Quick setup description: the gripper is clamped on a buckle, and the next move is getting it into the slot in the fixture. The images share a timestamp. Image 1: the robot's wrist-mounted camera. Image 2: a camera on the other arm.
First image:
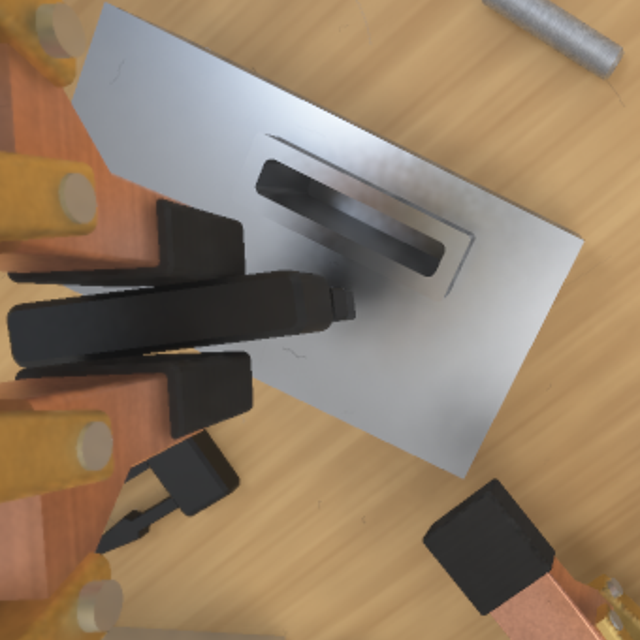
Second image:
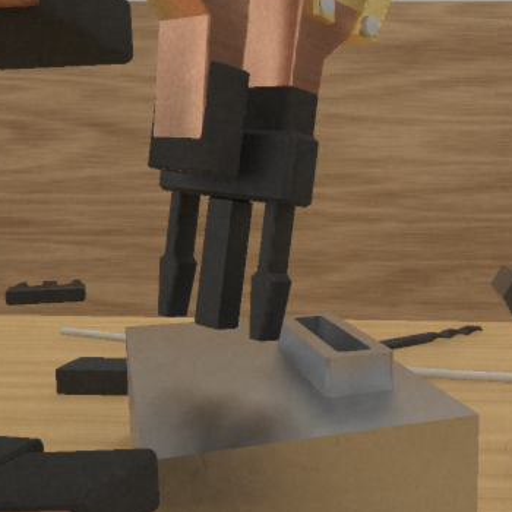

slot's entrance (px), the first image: x=350, y=218
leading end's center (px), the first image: x=271, y=314
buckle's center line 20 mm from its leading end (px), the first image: x=227, y=316
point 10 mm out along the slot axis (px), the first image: x=334, y=219
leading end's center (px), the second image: x=216, y=326
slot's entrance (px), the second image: x=328, y=332
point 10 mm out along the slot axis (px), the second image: x=328, y=289
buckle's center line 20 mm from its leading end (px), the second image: x=226, y=238
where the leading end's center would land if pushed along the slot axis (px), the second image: x=216, y=334
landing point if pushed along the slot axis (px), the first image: x=274, y=313

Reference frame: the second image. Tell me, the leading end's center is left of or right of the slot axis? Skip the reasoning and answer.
left

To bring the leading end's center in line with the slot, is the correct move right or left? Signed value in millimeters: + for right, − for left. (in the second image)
25.0

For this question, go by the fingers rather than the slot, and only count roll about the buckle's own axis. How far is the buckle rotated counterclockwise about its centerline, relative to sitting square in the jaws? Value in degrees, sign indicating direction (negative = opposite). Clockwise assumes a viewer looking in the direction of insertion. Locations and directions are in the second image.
5

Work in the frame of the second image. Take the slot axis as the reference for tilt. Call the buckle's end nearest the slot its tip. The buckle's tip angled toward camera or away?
toward

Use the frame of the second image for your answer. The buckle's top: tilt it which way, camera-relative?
Toward the camera.

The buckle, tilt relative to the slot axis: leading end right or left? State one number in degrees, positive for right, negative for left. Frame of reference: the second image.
-8

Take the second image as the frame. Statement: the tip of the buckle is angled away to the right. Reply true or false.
false

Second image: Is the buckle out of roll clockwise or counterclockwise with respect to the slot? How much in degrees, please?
34° counterclockwise

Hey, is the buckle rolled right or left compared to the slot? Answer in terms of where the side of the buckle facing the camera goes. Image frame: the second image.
right
